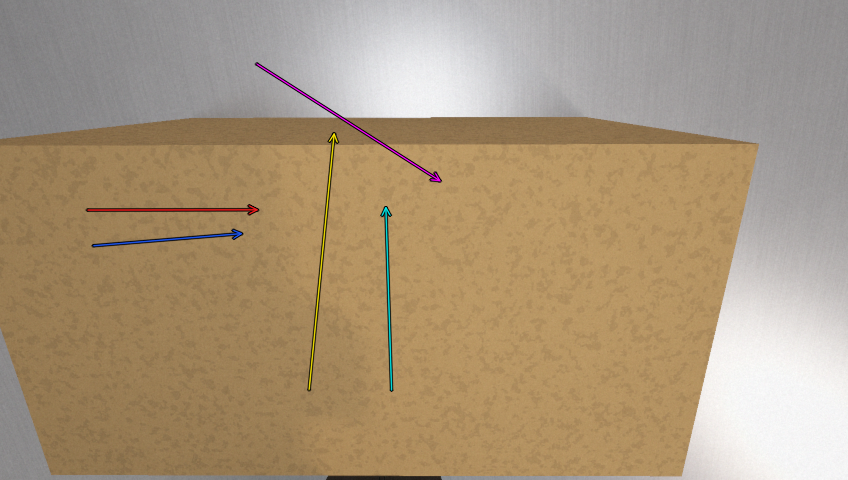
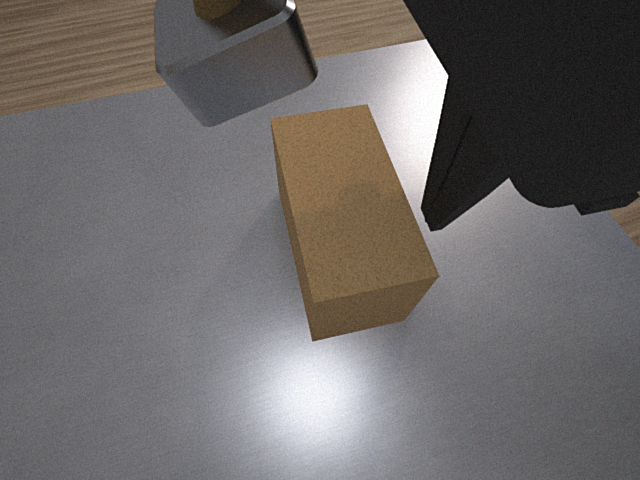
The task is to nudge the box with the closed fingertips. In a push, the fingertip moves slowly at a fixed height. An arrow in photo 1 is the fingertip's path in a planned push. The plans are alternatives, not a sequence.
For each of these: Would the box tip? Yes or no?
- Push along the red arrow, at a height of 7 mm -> No
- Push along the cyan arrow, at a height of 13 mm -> No
